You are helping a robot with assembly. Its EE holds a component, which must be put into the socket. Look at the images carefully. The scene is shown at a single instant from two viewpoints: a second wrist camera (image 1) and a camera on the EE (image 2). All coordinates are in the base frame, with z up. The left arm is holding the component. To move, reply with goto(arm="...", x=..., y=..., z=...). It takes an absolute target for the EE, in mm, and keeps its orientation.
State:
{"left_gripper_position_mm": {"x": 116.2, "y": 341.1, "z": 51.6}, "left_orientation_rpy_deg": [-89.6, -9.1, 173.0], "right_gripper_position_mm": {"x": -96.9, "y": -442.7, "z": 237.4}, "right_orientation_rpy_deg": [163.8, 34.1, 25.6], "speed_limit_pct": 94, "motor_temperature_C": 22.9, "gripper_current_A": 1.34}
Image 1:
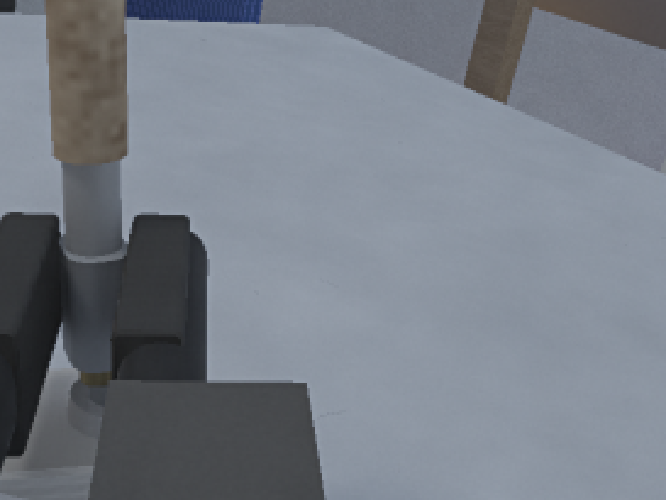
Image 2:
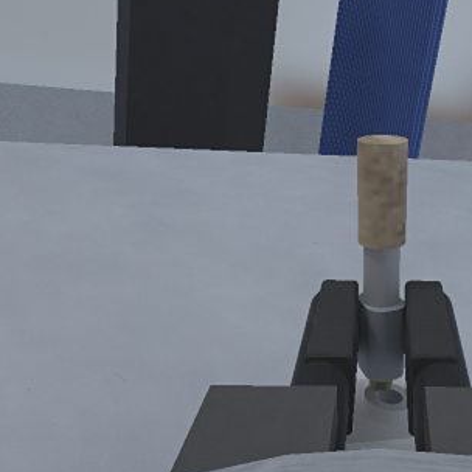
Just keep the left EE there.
goto(arm="left", x=116.2, y=341.1, z=51.6)

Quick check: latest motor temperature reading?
22.9 C

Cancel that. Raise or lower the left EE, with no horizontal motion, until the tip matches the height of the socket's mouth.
goto(arm="left", x=116.2, y=341.1, z=51.0)
